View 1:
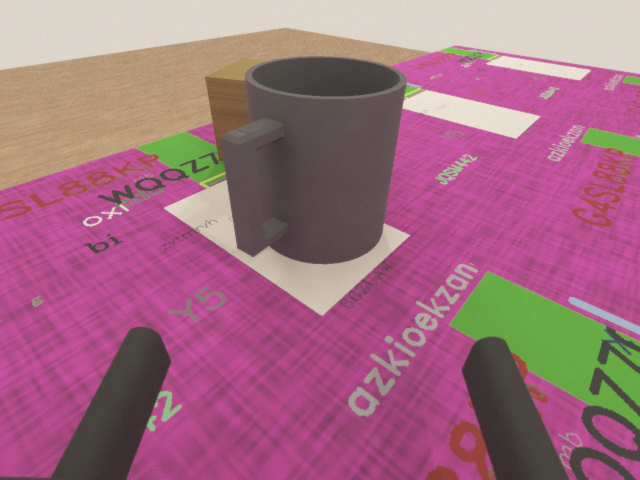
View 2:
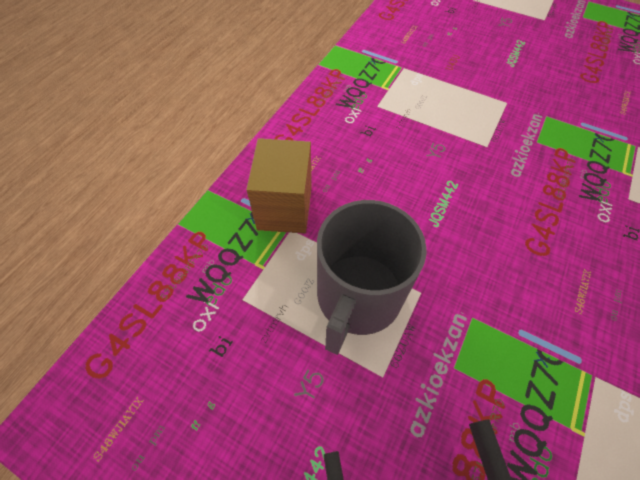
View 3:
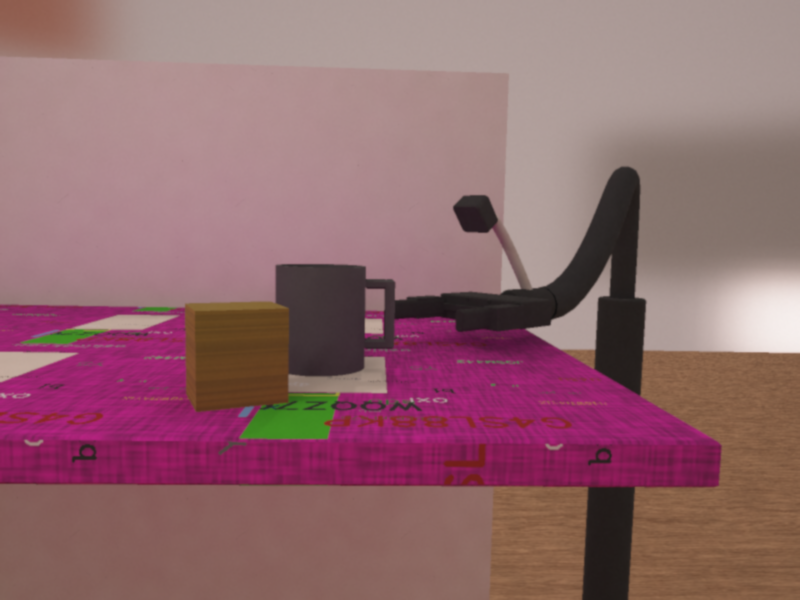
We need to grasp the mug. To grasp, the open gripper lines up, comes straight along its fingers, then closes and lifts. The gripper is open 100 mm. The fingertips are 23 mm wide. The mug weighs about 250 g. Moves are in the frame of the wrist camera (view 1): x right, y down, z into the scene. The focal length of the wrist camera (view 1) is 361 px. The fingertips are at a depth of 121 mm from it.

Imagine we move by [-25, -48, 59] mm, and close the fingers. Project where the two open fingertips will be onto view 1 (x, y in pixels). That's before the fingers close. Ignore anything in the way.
[167, 215] and [368, 221]

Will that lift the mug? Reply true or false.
false

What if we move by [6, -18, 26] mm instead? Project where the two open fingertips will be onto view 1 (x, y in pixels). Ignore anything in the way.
[209, 283] and [455, 290]

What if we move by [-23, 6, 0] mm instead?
[98, 364] and [398, 372]

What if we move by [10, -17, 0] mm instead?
[195, 297] and [495, 305]

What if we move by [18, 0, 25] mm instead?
[237, 329] and [486, 336]

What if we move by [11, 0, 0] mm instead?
[200, 347] and [499, 356]

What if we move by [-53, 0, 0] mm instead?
[9, 347] and [308, 356]

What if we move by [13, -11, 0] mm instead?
[205, 314] and [504, 323]

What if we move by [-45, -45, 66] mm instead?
[133, 222] and [326, 228]
